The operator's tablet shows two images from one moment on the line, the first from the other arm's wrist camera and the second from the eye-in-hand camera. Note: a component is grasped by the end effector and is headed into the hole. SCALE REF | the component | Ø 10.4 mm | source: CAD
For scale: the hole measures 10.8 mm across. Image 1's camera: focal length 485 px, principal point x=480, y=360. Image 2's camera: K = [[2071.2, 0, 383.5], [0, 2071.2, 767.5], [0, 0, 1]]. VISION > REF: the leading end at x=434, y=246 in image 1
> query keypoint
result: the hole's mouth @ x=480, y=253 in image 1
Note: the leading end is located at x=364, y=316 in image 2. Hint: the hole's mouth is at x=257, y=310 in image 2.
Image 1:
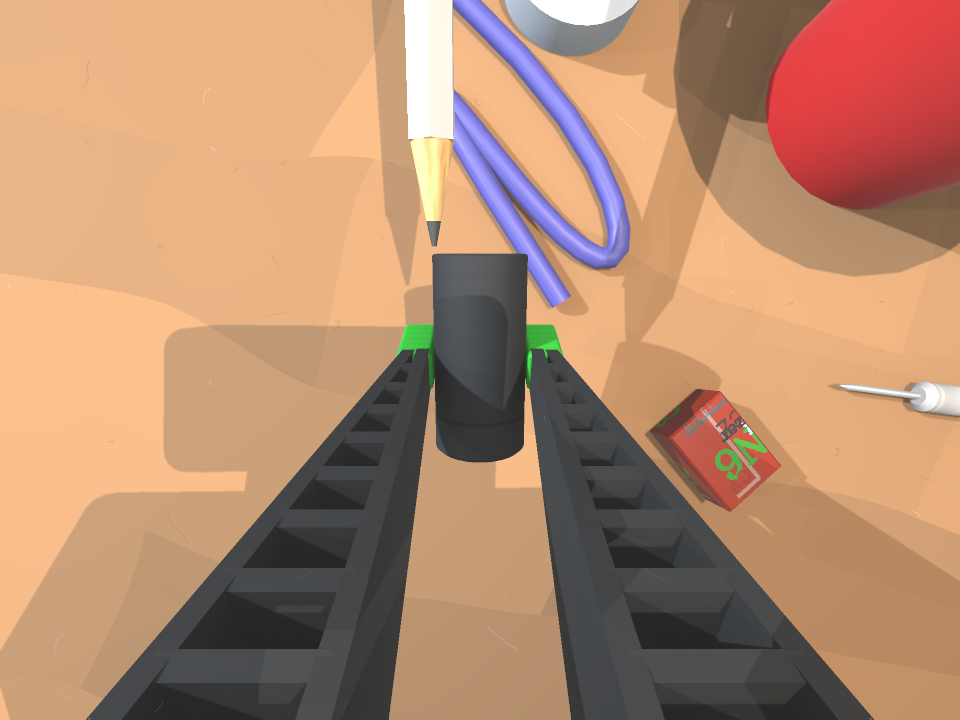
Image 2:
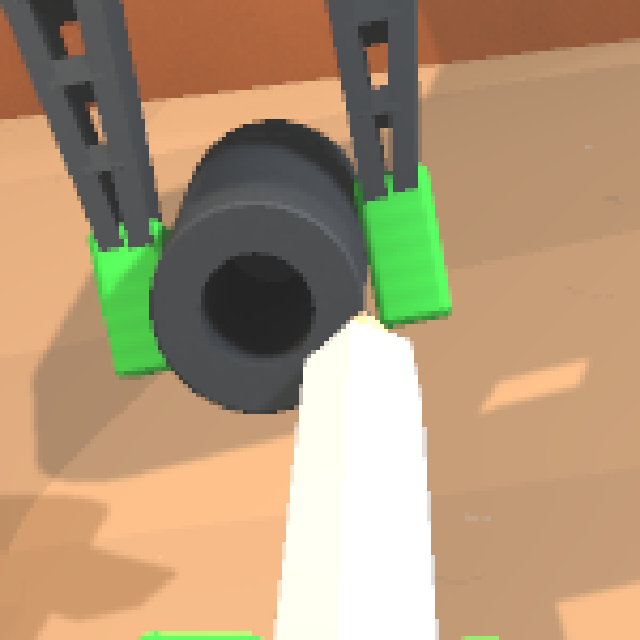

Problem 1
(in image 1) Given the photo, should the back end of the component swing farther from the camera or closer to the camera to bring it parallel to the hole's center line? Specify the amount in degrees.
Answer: 0.0°
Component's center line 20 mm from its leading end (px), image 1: x=432, y=146
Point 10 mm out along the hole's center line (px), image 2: x=251, y=339
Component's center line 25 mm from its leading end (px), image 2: x=363, y=395
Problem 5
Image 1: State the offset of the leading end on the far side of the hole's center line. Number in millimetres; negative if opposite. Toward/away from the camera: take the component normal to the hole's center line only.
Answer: 2.5
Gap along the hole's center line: 1.5 mm
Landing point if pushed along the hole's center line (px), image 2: x=364, y=312
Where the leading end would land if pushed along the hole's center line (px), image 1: x=434, y=253
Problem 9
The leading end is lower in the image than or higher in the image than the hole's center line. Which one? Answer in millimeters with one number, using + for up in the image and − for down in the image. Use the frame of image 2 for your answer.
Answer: -0.1
